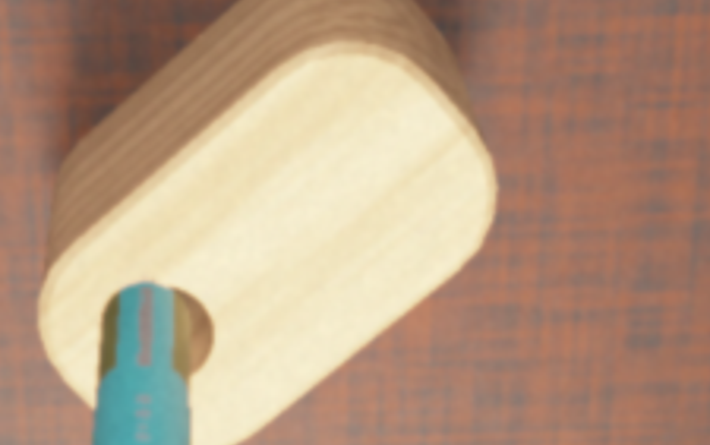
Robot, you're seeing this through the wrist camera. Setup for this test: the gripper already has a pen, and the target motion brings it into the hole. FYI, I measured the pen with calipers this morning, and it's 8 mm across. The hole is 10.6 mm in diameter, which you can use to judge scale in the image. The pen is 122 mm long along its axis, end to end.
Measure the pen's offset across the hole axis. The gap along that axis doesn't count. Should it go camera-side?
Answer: No.

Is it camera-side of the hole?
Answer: Yes.

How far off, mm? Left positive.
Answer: 1.4 mm

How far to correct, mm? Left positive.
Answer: -1.4 mm
